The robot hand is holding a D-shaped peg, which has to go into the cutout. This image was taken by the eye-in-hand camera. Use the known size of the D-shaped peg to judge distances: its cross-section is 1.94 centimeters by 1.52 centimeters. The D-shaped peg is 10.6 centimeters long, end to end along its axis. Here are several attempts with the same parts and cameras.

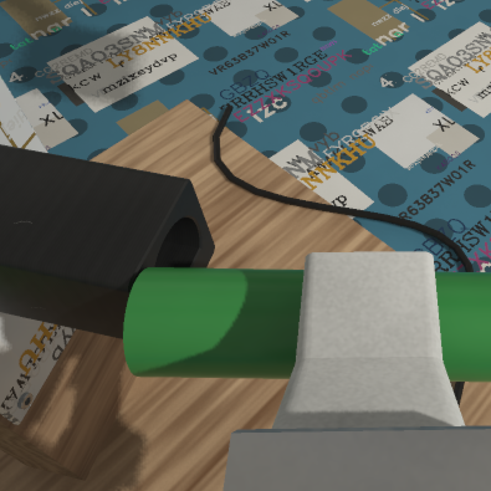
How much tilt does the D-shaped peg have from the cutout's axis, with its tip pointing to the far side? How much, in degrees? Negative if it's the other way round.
-4
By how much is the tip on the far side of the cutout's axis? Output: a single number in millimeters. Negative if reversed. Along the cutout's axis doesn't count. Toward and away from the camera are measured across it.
-12.7
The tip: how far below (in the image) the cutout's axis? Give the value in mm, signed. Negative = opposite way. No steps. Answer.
11.5
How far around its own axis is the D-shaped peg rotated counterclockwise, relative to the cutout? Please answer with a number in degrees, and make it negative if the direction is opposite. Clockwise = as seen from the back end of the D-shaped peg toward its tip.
18
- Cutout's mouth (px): (178,265)

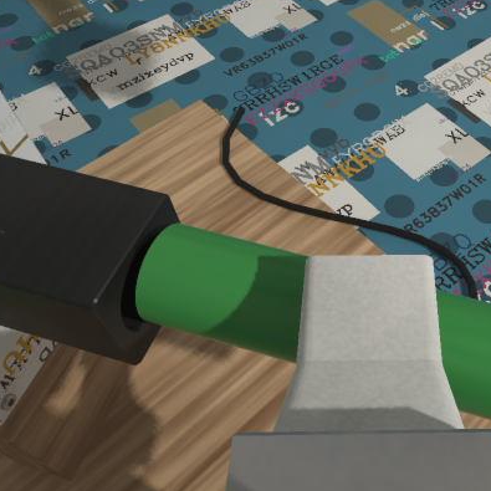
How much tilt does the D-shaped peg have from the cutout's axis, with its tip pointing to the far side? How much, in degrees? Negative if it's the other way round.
0
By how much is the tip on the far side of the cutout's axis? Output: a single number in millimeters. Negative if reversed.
-5.3
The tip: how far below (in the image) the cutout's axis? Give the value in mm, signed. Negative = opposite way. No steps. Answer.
-2.4
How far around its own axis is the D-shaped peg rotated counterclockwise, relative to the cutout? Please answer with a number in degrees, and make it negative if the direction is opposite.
0
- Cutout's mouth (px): (153,281)

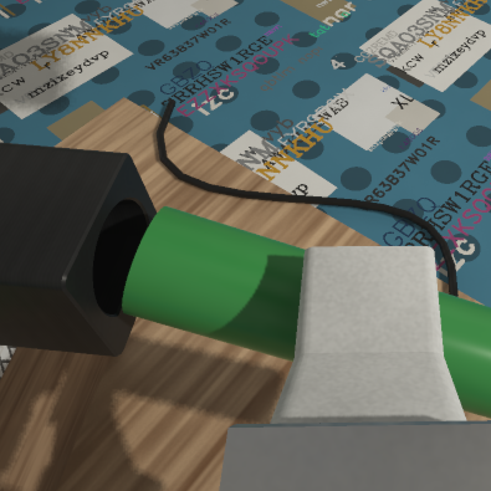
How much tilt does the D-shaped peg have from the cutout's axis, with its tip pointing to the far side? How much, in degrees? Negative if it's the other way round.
-12
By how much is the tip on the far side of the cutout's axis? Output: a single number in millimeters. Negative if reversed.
-0.2
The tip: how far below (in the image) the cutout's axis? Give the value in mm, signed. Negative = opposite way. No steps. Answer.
0.1
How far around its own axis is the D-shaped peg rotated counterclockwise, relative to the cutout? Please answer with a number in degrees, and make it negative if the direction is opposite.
2
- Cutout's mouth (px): (124,256)

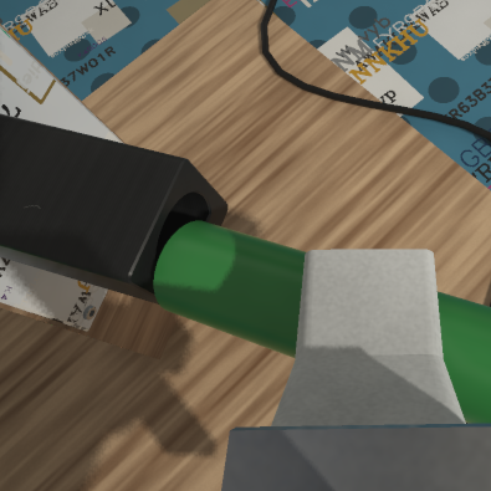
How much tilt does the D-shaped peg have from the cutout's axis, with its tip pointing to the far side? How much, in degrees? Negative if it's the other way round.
9
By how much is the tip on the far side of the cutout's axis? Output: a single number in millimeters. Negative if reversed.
-1.5
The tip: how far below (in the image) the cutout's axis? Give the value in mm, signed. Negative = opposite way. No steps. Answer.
5.3
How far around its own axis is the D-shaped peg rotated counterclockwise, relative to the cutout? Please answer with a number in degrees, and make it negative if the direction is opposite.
-3
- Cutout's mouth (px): (185,238)
